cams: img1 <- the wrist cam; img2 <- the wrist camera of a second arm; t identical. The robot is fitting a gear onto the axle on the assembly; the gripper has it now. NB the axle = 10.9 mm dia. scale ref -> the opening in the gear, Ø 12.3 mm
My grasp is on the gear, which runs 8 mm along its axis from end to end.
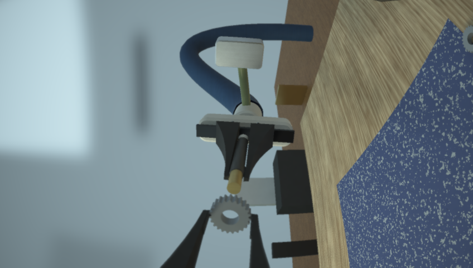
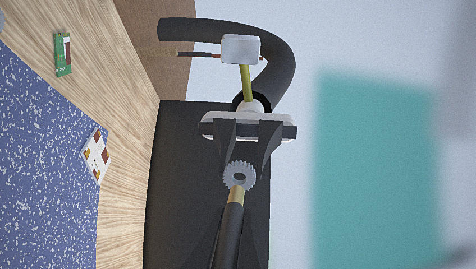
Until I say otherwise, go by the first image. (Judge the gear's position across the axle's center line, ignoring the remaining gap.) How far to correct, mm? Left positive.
1.1 mm
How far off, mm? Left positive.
-1.1 mm
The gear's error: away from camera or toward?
Away from the camera.
